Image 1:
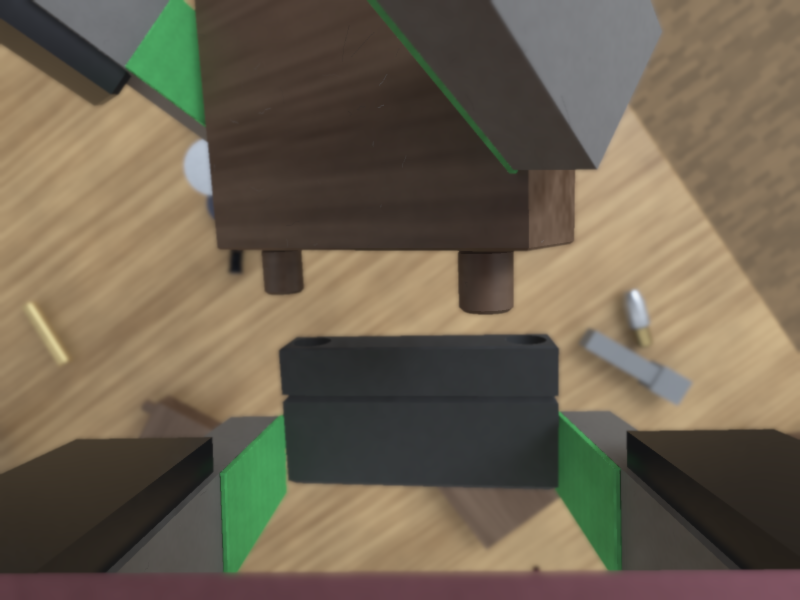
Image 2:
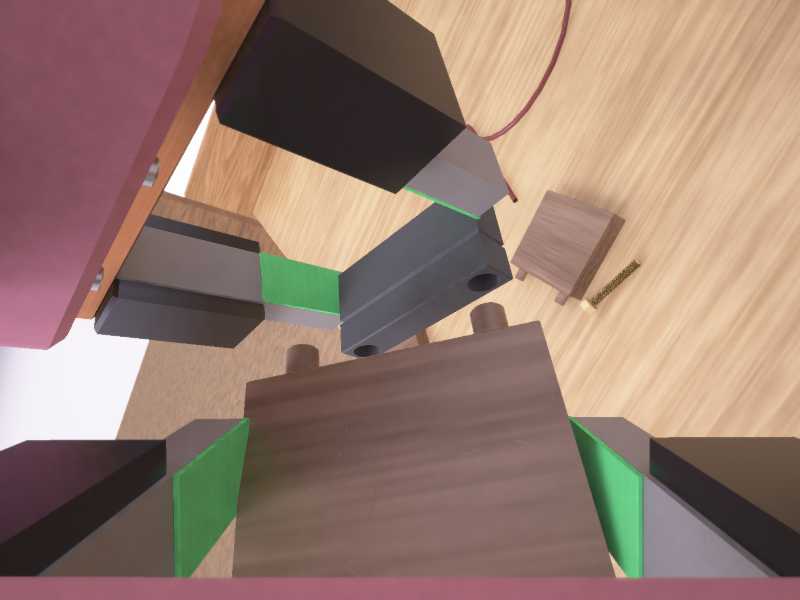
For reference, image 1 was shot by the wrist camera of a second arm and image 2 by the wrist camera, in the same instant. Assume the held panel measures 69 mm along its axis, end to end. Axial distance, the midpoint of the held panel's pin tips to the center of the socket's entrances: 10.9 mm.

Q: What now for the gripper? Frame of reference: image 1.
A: Roll the held panel 31° anticlockwise, as seen from its tail end. Move the held panel 8.1 mm to the right and 16.0 mm away from the viewer. Then guide it straight in.

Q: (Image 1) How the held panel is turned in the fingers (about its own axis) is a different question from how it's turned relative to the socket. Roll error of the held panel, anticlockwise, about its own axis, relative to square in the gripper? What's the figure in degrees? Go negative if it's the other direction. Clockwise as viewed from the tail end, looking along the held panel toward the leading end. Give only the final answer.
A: 14
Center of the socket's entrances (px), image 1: (416, 340)
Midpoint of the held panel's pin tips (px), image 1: (368, 300)
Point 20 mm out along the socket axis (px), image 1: (412, 238)
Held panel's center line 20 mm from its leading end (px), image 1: (362, 173)
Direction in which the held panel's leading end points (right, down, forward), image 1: [0.04, 0.99, 0.14]
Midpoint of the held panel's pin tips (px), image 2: (391, 330)
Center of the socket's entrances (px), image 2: (419, 320)
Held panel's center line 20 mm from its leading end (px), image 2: (401, 418)
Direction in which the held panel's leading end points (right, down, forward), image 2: [-0.10, -0.84, 0.54]
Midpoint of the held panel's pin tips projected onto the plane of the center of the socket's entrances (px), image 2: (387, 289)
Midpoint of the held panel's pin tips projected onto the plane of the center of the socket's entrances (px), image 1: (372, 365)
